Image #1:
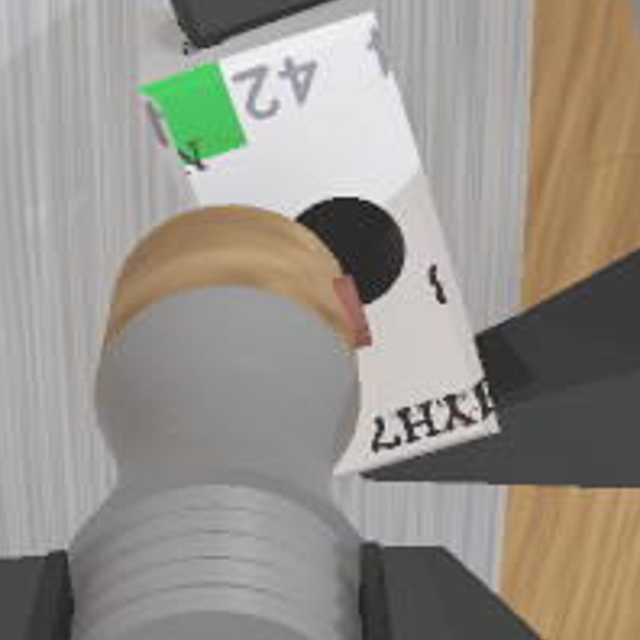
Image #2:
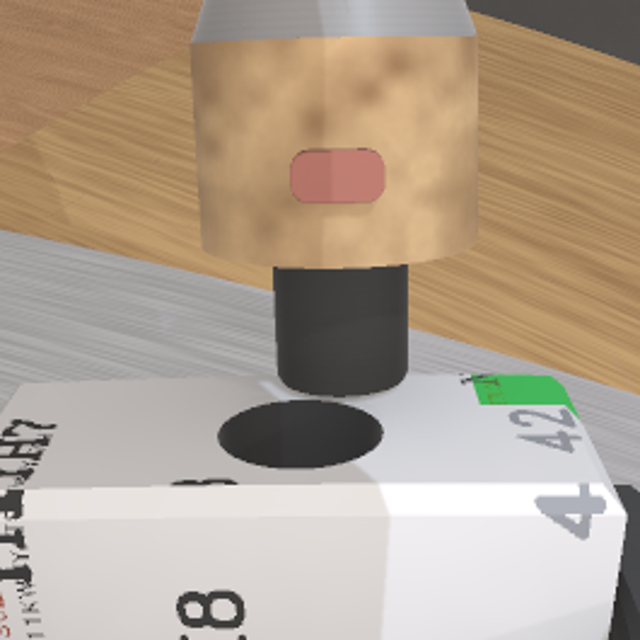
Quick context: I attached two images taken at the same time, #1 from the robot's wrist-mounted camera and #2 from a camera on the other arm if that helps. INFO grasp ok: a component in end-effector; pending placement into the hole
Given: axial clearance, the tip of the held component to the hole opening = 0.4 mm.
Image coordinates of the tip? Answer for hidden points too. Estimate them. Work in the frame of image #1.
(233, 259)

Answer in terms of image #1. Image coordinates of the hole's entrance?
(343, 254)

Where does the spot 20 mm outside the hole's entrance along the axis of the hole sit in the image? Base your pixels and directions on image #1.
(363, 346)

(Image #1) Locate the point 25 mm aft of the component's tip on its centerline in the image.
(227, 387)

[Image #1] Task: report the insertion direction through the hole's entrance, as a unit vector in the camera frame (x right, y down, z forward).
[-0.06, -0.65, 0.76]

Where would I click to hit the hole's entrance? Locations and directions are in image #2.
(300, 432)

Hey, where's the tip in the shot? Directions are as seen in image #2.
(342, 375)

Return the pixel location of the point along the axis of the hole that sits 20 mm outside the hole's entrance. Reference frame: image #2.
(293, 162)

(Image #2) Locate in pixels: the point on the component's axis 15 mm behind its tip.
(338, 195)

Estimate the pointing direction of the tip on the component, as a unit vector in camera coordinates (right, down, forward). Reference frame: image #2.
[0.03, 0.87, 0.49]

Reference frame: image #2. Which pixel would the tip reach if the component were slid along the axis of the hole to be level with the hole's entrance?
(342, 380)

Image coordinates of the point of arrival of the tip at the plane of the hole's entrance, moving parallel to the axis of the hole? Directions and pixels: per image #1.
(233, 258)

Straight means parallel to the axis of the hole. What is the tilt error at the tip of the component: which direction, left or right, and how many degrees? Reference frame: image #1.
Right, 2.4°

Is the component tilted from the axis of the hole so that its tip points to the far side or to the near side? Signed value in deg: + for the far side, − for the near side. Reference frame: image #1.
-1.3

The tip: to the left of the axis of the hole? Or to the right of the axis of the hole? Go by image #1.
left

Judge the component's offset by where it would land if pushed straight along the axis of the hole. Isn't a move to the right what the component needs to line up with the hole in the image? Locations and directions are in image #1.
Yes
